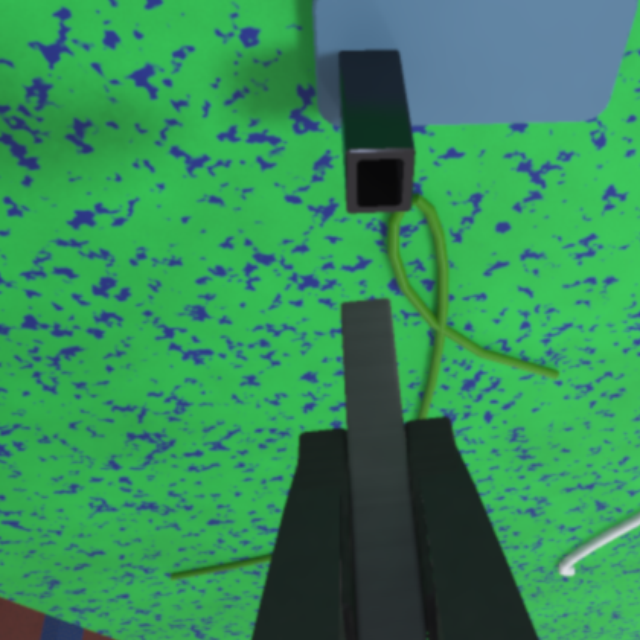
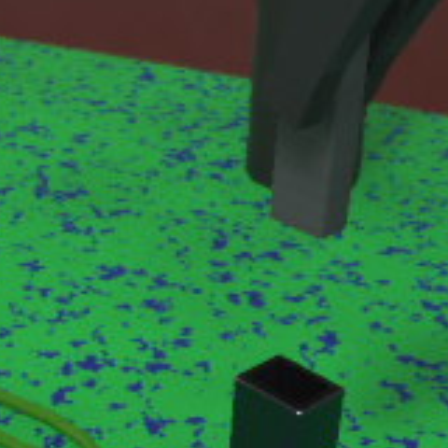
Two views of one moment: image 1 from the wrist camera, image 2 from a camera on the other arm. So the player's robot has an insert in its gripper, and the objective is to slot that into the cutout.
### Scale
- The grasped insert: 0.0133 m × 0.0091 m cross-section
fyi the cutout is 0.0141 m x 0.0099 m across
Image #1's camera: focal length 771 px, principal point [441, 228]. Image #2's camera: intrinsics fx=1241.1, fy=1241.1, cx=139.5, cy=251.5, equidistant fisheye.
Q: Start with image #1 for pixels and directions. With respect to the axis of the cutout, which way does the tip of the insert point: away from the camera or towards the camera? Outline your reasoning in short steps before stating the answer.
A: If it were straight, the insert would be seen about 54° from end-on
It's seen about 52° from end-on
Its tail end leans 54 - 52 = 2° towards the camera, so its tip points away from the camera
Answer: Away
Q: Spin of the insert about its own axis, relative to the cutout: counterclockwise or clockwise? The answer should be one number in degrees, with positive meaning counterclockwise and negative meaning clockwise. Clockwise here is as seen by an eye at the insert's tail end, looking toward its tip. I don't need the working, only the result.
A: 3
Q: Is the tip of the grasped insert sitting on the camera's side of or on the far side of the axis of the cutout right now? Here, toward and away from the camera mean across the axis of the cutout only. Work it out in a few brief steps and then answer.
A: Image #1: tip at [367, 322], cutout at [380, 183]
Image #2: tip at [307, 221], cutout at [289, 381]
Let g be the gap along the axis, d the offset away from image #1's camera, and s the offset to the right in image #1
s ≈ -5.0 mm
In image #1 it looks 25.3 mm out along the axis: 0.7 g + 0.72 d + 0.02 s = 25.3
In image #2 it looks 0.6 mm across the axis (right is positive): -0.82 d - 0.57 s = 0.6
Solving: g = 33.5 mm, d = 2.7 mm
Answer: Far side
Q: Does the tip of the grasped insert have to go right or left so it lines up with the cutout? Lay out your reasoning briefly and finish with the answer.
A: Tip at [367, 322], cutout at [380, 183]
Gap along the axis ≈ 33.5 mm
Pushed straight in, it lands at [357, 194]
Its miss has a component of 23.7 px left
Scale that way ≈ 4.71 px/mm
Offset = 23.7 / 4.71 = 5.0 mm
Answer: Right
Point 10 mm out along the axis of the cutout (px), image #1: [383, 217]
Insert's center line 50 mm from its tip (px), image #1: [390, 605]
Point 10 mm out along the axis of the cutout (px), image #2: [293, 339]
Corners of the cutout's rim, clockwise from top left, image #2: [248, 376], [280, 360], [331, 387], [299, 404]
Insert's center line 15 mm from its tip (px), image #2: [315, 151]
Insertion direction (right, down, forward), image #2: [-0.02, 0.90, 0.44]
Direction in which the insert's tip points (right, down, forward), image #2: [-0.05, 0.89, 0.46]
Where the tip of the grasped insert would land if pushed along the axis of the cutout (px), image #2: [293, 367]
